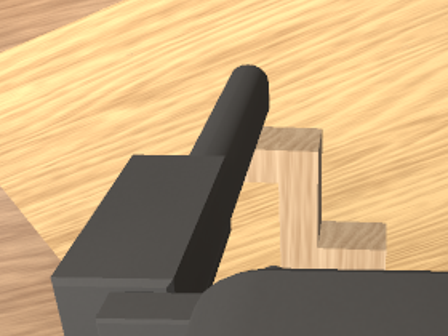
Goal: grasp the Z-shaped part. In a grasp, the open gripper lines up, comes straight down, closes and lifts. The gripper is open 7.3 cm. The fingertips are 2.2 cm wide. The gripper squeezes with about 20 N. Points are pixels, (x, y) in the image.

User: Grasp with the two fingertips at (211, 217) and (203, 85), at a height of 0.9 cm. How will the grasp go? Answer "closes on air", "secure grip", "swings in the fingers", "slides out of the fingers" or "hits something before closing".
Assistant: secure grip
